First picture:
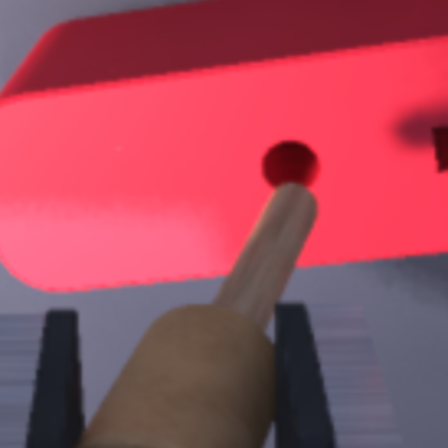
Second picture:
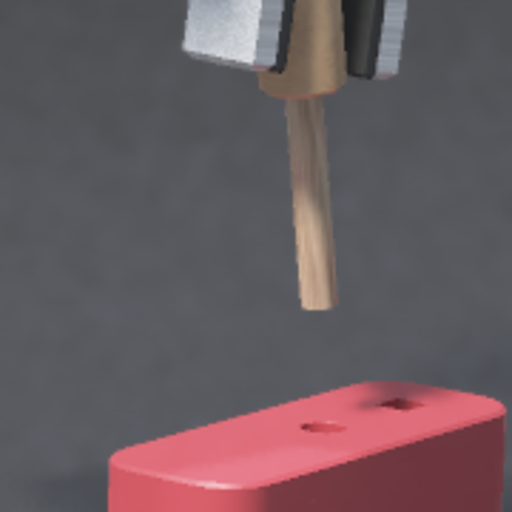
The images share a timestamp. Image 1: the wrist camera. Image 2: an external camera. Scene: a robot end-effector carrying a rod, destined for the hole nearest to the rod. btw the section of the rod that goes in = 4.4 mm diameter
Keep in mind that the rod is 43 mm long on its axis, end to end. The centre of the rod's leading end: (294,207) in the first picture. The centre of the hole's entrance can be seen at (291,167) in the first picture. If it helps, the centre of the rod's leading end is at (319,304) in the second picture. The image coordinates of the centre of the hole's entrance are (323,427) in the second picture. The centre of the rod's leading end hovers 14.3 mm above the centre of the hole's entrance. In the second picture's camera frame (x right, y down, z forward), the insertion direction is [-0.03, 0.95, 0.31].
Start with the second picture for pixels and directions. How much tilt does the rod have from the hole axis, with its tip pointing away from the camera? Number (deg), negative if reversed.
6
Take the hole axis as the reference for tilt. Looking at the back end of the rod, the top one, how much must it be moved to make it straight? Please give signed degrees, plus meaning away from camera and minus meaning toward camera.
+6°
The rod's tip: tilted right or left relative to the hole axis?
Right
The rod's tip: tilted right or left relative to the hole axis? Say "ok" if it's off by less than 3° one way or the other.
Right
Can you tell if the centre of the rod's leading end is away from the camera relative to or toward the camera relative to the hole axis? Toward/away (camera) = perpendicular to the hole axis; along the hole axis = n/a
Away
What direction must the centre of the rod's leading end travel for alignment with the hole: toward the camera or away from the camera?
Toward
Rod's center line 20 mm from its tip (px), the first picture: (236,320)
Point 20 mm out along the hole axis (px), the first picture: (278,262)
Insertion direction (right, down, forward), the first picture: [0.15, -0.38, 0.91]
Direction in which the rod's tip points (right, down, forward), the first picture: [0.30, -0.37, 0.88]
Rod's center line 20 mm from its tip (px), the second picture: (307,141)
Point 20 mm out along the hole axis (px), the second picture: (329,261)
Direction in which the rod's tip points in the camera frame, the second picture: [0.09, 0.91, 0.40]
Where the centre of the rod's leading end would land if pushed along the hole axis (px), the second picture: (315,422)
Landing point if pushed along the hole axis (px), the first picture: (301,144)
